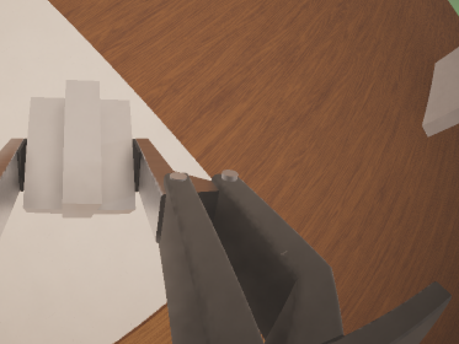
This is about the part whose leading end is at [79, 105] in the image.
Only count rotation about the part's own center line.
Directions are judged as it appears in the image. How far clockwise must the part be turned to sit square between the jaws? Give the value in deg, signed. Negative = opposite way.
-4
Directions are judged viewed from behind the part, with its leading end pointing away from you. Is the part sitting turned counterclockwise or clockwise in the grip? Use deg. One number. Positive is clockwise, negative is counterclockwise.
4
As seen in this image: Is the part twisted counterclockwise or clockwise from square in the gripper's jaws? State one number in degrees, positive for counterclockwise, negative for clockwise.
-4
